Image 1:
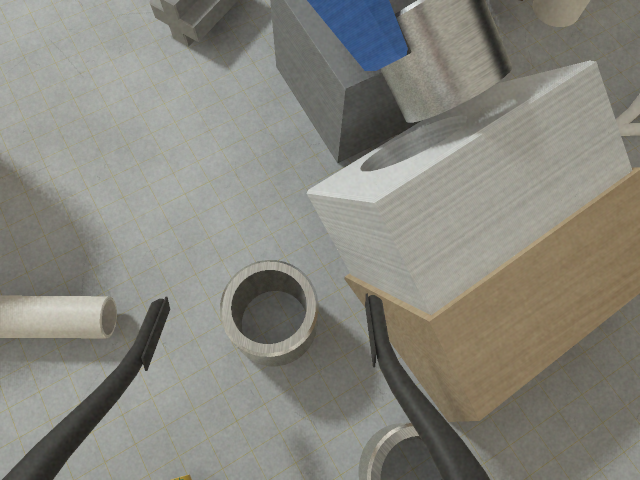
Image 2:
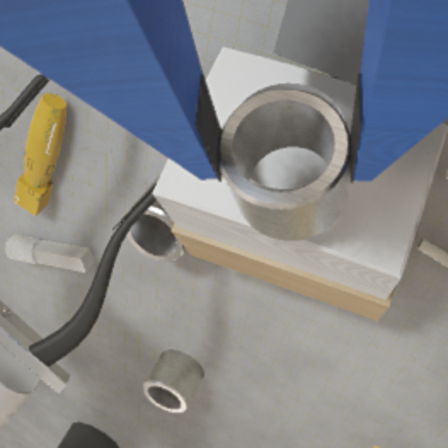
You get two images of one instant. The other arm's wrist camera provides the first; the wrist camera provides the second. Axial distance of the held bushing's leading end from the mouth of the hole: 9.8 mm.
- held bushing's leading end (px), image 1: (456, 93)
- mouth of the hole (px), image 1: (411, 143)
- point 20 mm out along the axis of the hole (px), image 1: (385, 86)
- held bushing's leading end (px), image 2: (291, 186)
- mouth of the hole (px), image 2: (287, 133)
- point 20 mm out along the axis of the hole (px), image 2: (284, 101)
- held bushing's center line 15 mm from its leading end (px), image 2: (287, 165)
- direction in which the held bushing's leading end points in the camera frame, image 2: [0.07, 0.16, 0.98]
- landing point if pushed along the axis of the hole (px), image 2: (292, 198)
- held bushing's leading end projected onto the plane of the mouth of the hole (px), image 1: (469, 124)

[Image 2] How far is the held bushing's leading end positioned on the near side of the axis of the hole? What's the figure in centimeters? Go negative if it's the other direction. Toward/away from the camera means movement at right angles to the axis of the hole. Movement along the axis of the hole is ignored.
+2.2

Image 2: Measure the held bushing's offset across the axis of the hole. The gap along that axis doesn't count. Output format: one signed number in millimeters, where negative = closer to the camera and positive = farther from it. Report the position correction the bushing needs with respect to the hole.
22

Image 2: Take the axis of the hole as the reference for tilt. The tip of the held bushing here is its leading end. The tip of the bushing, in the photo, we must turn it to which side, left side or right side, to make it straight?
left

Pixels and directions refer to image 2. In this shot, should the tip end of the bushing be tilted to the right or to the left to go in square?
It should be tilted to the left.
